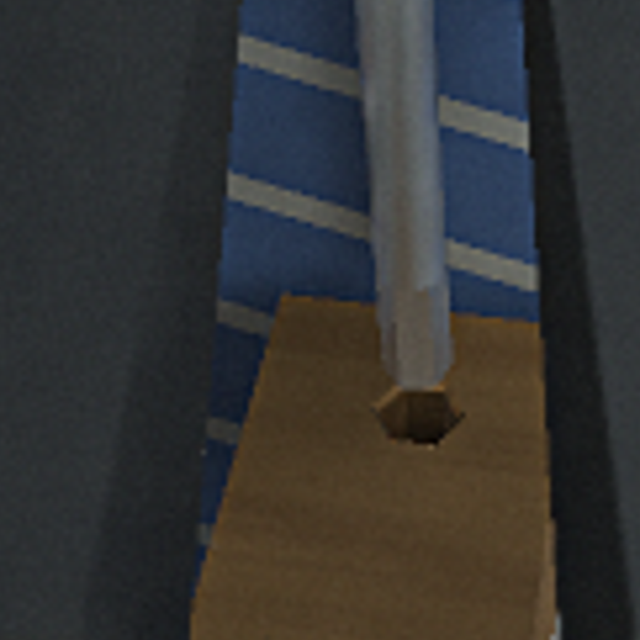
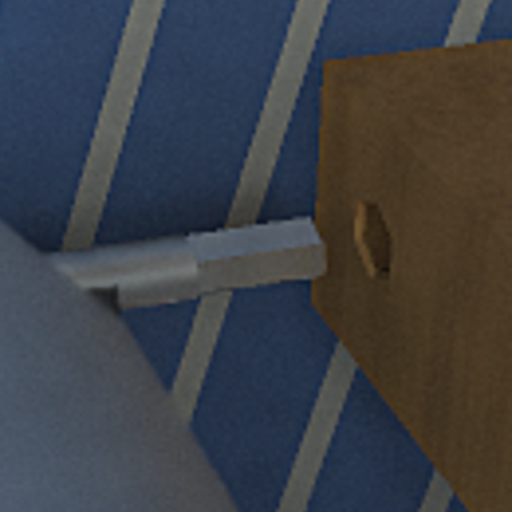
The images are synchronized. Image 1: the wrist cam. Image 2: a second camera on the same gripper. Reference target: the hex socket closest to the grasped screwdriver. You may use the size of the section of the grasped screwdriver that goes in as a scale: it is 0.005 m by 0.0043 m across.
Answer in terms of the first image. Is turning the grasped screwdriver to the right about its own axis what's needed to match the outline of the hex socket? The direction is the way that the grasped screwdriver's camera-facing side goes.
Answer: No
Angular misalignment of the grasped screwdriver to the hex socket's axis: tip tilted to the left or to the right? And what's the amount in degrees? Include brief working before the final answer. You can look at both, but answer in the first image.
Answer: Tip at x=417, y=368
30 mm back along its center line: x=396, y=39
If it were straight, that would be at x=413, y=42
The difference has a component of 17.2 px to the left
At about 15.42 px/mm, that's 17.2 / 15.42 = 1.1 mm
Its rear end leans asin(1.1 / 30) = 2° that way, so its tip points to the right
Answer: Right, 2 degrees
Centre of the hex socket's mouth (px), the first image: x=418, y=411
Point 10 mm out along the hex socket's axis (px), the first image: x=417, y=313
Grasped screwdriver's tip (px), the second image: x=315, y=247
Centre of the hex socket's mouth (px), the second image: x=372, y=239
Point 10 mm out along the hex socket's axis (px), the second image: x=246, y=254
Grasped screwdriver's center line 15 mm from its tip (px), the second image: x=123, y=276
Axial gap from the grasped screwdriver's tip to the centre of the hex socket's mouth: 4.6 mm
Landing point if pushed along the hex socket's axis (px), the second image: x=373, y=240
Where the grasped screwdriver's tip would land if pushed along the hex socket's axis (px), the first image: x=418, y=412
